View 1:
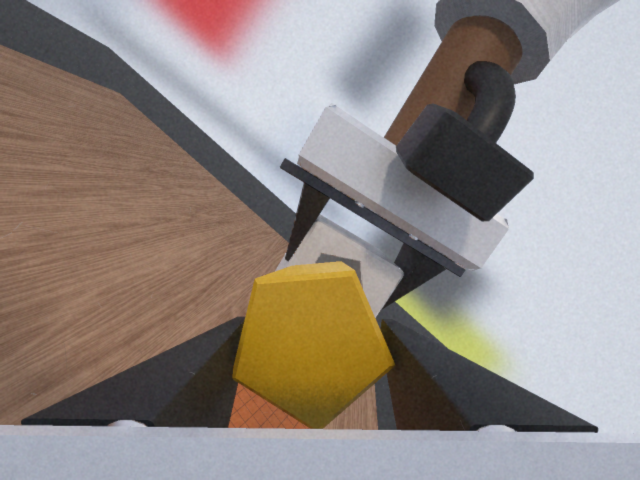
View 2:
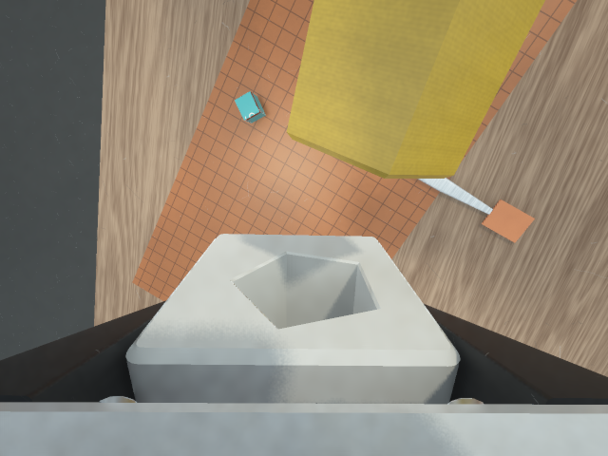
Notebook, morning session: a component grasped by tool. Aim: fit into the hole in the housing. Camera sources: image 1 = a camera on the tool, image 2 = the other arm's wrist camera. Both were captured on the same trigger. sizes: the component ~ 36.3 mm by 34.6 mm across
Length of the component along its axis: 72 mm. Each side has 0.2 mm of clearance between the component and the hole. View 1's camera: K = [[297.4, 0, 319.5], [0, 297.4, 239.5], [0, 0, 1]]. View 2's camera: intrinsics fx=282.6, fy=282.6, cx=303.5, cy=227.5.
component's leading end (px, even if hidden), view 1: (319, 297)
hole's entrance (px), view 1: (334, 283)
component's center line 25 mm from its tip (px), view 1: (317, 307)
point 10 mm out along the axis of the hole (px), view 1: (336, 290)
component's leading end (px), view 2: (365, 153)
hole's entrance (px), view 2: (306, 281)
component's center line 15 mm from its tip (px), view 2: (391, 80)
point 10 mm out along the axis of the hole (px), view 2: (307, 245)
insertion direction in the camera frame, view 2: [-0.02, 0.95, 0.32]
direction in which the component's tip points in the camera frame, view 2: [-0.24, 0.85, 0.47]
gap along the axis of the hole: 32.7 mm
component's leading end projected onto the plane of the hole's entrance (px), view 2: (354, 281)
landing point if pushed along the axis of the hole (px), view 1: (315, 273)
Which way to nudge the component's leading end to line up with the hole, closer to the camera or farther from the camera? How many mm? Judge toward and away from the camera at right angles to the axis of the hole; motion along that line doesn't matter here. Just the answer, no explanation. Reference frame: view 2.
1.9 mm closer
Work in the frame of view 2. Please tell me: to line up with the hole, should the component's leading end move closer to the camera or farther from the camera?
closer
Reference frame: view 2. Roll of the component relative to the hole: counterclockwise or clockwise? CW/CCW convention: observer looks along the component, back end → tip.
counterclockwise
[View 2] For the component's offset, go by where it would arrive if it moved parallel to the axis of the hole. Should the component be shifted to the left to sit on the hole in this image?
Yes
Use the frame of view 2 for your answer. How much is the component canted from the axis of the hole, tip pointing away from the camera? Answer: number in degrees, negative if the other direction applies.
+8
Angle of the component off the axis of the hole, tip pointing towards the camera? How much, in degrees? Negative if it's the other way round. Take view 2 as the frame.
-8
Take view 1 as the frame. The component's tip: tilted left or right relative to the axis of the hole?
right
